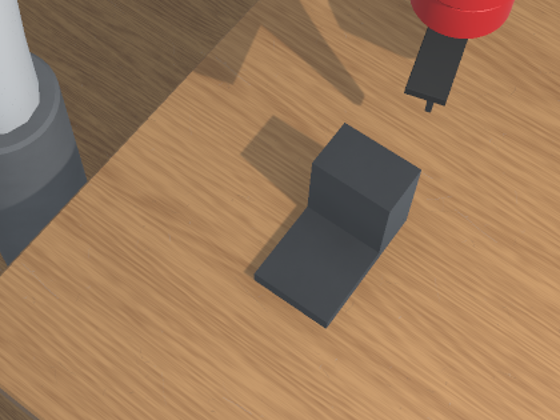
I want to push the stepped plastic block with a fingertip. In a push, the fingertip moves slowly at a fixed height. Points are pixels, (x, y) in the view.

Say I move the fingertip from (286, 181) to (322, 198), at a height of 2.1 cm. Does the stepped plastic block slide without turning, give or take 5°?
Yes
